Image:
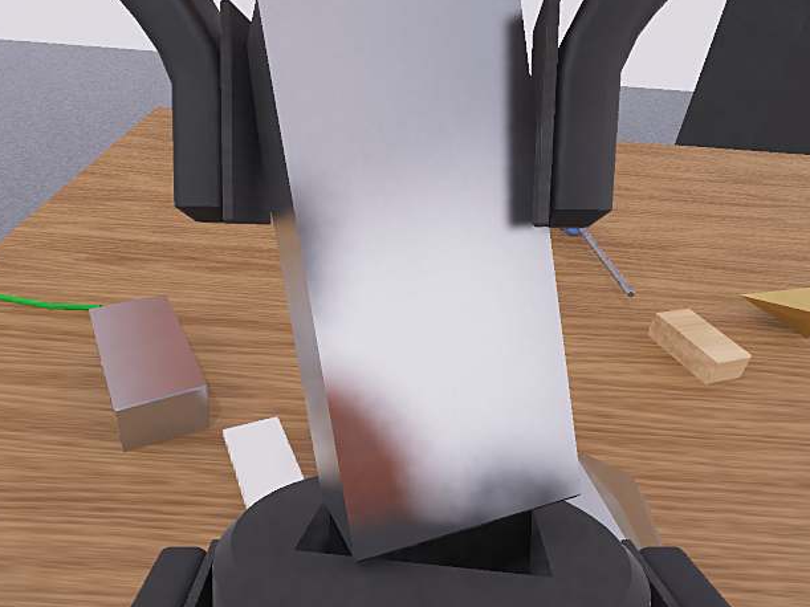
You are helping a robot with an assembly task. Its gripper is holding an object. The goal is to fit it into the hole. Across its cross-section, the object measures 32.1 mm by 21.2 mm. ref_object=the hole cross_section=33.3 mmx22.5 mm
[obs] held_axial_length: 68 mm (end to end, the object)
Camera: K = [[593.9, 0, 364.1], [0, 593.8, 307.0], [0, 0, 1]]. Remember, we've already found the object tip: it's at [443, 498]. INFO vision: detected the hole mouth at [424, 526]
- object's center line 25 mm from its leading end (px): [417, 332]
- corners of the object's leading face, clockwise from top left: [327, 500], [504, 452], [575, 497], [359, 562]
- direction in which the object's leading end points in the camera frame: [0.16, 0.98, 0.12]
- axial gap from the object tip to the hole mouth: 4.4 mm
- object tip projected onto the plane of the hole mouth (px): [442, 528]
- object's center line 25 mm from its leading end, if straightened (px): [449, 328]
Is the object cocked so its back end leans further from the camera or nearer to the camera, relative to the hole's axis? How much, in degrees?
5 degrees nearer
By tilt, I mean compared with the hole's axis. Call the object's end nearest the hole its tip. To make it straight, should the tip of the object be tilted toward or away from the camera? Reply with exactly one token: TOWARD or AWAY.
TOWARD
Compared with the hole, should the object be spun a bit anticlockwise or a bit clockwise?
clockwise
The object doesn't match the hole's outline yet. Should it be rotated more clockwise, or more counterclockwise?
It should be rotated more clockwise.
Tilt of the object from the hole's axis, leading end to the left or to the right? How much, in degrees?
10 degrees right
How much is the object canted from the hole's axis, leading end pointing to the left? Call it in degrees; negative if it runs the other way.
-10
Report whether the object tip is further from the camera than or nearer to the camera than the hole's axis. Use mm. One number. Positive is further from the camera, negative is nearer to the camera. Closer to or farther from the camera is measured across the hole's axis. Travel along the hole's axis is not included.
0.0
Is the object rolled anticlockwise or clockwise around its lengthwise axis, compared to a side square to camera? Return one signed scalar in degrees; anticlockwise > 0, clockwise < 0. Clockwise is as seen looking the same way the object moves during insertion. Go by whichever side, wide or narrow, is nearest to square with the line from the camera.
19
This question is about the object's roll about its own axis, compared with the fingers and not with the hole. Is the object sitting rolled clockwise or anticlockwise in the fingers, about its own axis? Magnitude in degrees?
25 degrees anticlockwise
